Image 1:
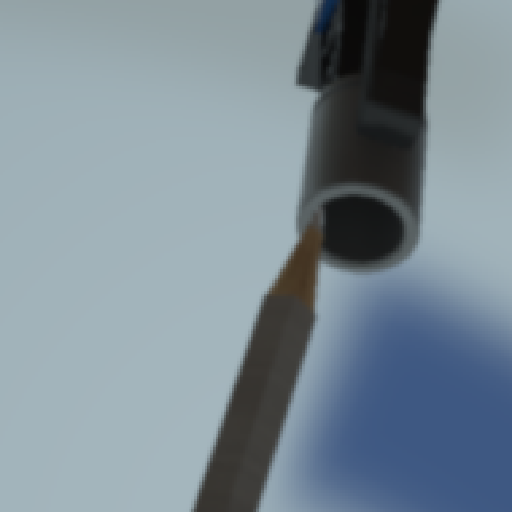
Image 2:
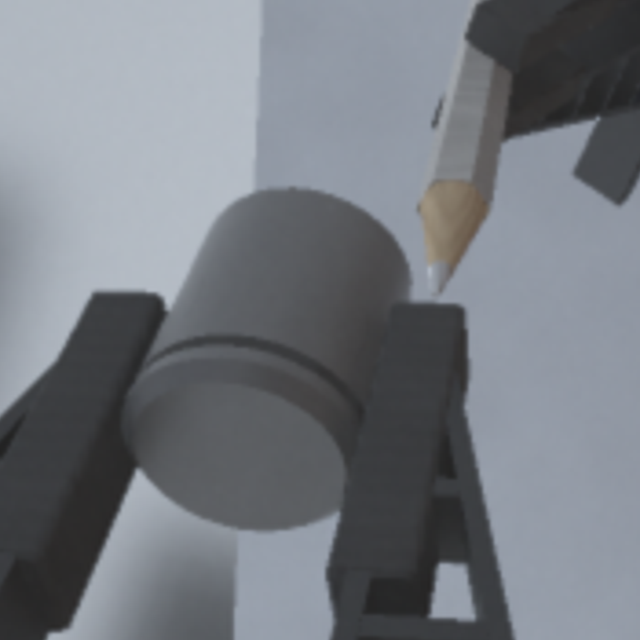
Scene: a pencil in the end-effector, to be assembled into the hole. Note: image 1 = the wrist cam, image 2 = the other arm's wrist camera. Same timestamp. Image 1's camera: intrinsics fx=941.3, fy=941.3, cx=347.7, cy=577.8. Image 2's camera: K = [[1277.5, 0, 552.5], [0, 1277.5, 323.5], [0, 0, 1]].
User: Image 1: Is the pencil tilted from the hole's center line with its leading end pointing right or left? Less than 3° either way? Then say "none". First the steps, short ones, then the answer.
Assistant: Leading end at (320, 209)
30 mm back along its center line: (269, 371)
If it were straight, that would be at (299, 374)
The difference has a component of 31.0 px left
At about 7.16 px/mm, that's 31.0 / 7.16 = 4.3 mm
Its tail end leans asin(4.3 / 30) = 8° that way, so its leading end points right
=> Right
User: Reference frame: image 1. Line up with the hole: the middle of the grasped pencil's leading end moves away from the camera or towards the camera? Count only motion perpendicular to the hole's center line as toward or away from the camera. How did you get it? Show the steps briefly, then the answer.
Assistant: Image 1: leading end at (320, 209), hole at (357, 232)
Image 2: leading end at (435, 294), hole at (309, 272)
Let g be the gap along the axis, d the offset away from image 1's camera, and s the offset to the right in image 1
s ≈ -6.3 mm
In image 1 it looks -2.7 mm out along the axis: 0.74 g + 0.68 d + 0.02 s = -2.7
In image 2 it looks 13.4 mm across the axis (right is positive): -0.98 d - 0.19 s = 13.4
Solving: g = 8.0 mm, d = -12.5 mm
=> Away
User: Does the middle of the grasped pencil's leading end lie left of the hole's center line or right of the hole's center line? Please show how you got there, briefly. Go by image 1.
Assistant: Leading end at (320, 209), hole at (357, 232)
Gap along the axis ≈ 8.0 mm
Pushed straight in, it lands at (325, 169)
Its miss has a component of 39.0 px left
Scale that way ≈ 6.2 px/mm
Offset = 39.0 / 6.2 = 6.3 mm
=> Left
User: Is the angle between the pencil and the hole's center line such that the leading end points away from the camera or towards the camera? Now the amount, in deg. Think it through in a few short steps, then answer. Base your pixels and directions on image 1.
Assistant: Leading end at (320, 209)
30 mm back along its center line: (269, 371)
If it were straight, that would be at (299, 374)
The difference has a component of 2.9 px away from the camera
At about 4.12 px/mm, that's 2.9 / 4.12 = 0.7 mm
Its tail end leans asin(0.7 / 30) = 1° that way, so its leading end points towards the camera
=> Towards, 1°
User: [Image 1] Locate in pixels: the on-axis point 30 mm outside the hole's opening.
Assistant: (341, 382)
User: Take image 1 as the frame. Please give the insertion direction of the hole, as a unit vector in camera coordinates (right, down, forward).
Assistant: [0.09, -0.92, 0.38]
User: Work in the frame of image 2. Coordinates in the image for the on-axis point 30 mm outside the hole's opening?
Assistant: (367, 115)
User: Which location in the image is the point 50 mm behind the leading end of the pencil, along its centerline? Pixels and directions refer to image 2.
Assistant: (474, 110)
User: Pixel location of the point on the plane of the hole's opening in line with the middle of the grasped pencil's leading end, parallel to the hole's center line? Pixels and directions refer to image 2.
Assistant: (423, 343)
